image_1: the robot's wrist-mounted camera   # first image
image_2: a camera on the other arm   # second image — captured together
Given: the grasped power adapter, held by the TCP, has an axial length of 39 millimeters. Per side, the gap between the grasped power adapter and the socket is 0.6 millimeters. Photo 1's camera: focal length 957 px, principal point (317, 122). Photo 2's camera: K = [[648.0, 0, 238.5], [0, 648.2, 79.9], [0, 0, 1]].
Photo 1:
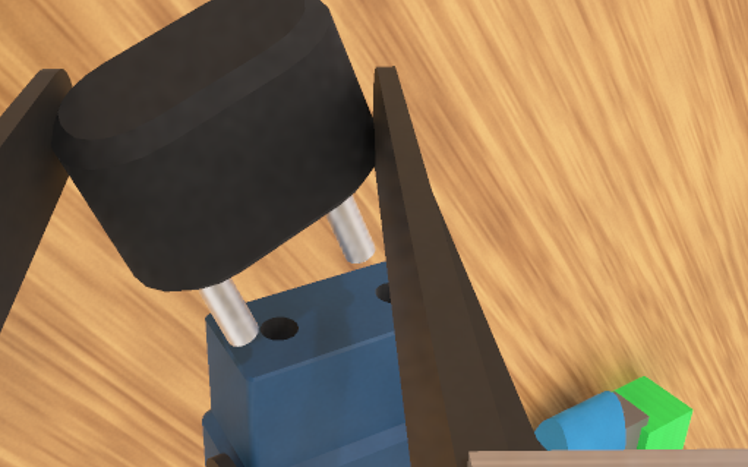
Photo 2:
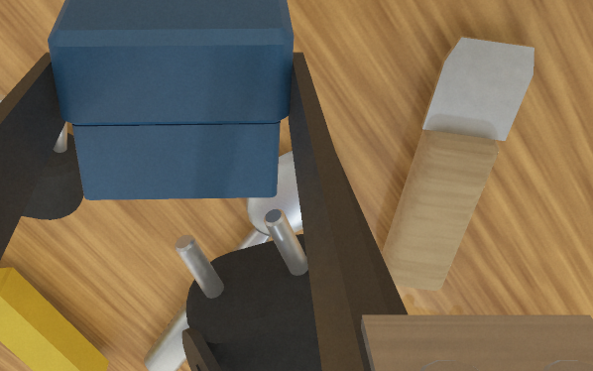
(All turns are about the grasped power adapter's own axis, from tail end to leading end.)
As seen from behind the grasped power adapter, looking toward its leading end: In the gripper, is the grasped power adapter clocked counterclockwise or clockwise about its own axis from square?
Counterclockwise

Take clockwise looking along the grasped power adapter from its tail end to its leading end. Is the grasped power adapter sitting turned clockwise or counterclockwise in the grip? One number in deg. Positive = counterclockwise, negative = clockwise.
29

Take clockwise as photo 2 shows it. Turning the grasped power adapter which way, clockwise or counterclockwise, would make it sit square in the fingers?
Counterclockwise
